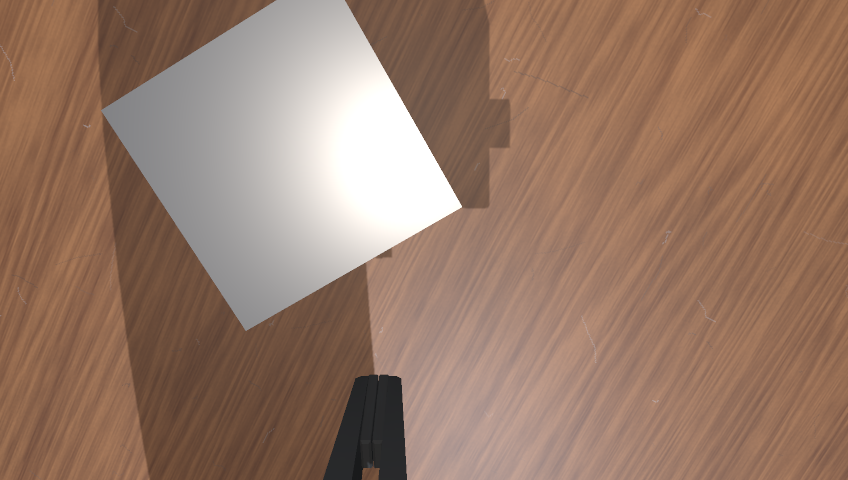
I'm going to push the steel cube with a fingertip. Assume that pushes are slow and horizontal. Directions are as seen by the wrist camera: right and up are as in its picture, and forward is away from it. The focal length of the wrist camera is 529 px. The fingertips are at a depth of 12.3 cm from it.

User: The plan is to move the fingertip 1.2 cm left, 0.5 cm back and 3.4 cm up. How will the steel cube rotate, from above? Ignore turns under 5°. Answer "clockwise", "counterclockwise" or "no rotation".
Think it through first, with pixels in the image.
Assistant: The push goes from (379, 386) to (324, 240).
In the image, it goes mostly up.
The center of mass is at (311, 158). Projected to the push's height, it's at (295, 159).
The push's line passes through the center of mass.
Pushing up, through the center of mass, slides it with almost no turn.
Answer: no rotation

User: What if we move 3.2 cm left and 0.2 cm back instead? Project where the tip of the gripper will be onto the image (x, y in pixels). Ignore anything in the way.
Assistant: (239, 388)

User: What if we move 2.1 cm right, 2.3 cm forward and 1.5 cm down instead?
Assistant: (462, 418)
